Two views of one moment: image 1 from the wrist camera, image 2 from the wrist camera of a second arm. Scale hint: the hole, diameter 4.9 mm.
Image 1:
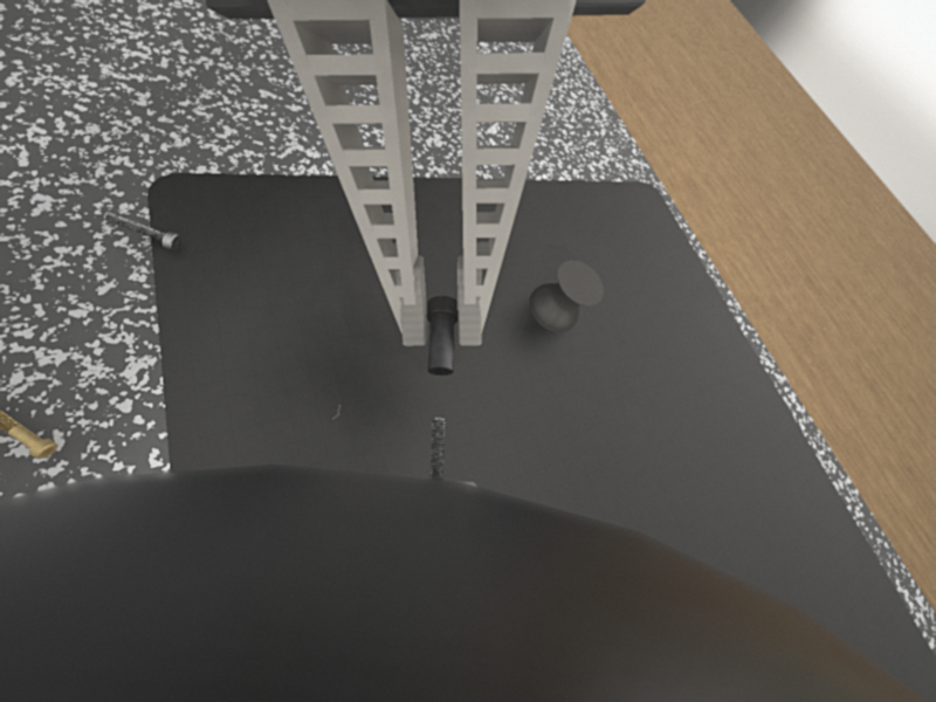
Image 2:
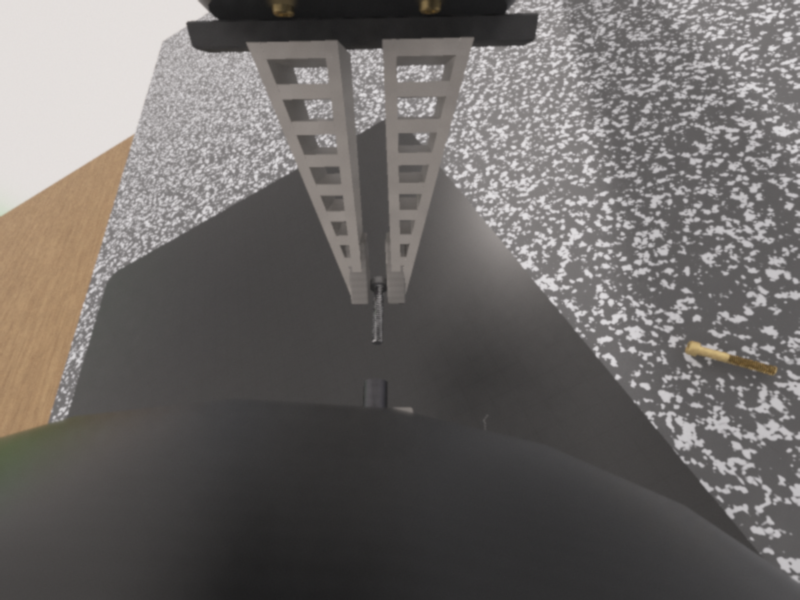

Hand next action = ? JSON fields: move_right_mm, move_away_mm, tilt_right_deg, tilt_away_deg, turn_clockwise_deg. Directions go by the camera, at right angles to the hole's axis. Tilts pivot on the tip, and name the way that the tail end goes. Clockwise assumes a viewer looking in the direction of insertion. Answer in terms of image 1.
{"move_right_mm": 0.0, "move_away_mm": 0.0, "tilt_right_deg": 0, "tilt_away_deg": 0, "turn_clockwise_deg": 0}
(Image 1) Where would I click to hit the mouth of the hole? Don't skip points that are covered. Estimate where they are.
(440, 371)
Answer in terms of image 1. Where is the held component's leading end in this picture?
(438, 419)
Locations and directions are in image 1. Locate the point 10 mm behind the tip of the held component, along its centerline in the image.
(437, 454)
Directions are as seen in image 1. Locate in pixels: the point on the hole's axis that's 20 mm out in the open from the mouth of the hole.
(438, 436)
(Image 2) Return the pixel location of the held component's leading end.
(377, 342)
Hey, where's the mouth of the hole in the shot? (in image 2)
(375, 382)
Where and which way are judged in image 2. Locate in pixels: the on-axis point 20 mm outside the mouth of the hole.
(377, 330)
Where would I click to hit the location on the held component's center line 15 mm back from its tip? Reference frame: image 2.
(378, 308)
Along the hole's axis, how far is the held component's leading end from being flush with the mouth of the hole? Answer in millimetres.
15.0 mm
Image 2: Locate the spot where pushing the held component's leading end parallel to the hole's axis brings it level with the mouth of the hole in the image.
(375, 382)
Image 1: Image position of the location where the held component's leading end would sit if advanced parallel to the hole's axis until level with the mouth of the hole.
(440, 371)
